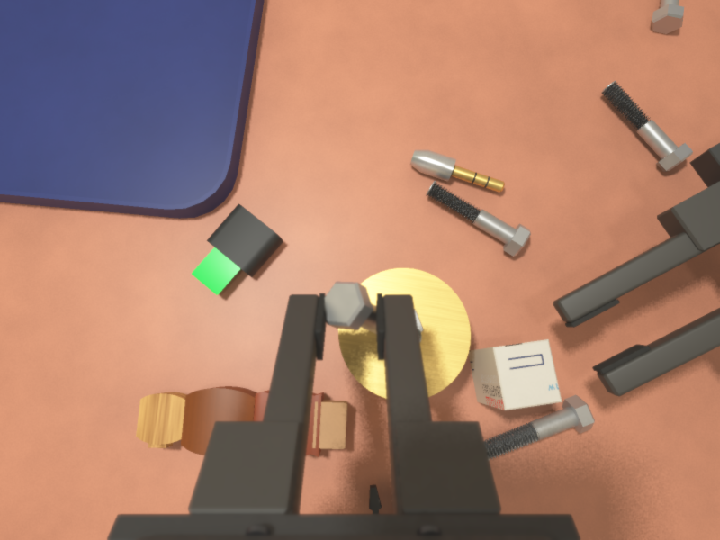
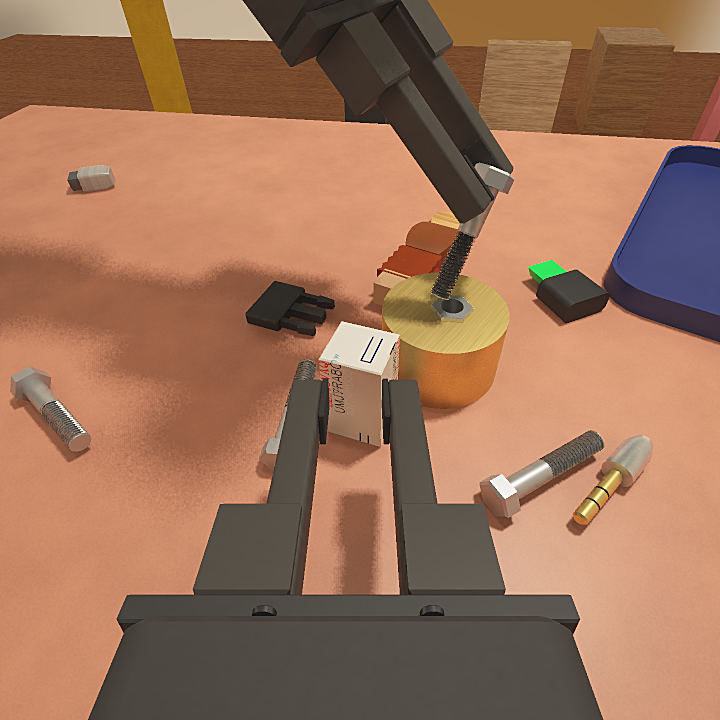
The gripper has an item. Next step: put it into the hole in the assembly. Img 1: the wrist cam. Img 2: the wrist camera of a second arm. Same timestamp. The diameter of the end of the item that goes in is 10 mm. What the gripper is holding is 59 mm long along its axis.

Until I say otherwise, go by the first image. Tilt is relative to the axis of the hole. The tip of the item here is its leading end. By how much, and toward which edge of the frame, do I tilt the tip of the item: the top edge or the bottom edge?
9° toward the top edge
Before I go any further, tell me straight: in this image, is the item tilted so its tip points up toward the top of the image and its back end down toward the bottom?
No
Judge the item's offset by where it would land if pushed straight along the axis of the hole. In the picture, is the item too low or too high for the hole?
It's too low in the picture.
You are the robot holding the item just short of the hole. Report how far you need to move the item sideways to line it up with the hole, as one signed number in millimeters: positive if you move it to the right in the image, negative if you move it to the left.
-4 mm
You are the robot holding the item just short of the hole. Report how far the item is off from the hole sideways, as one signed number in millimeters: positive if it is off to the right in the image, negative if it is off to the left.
+4 mm
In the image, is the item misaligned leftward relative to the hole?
No
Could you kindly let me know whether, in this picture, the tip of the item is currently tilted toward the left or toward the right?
The tip is tilted toward the right.
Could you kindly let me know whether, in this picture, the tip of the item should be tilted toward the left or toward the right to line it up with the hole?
The tip should be tilted toward the left.
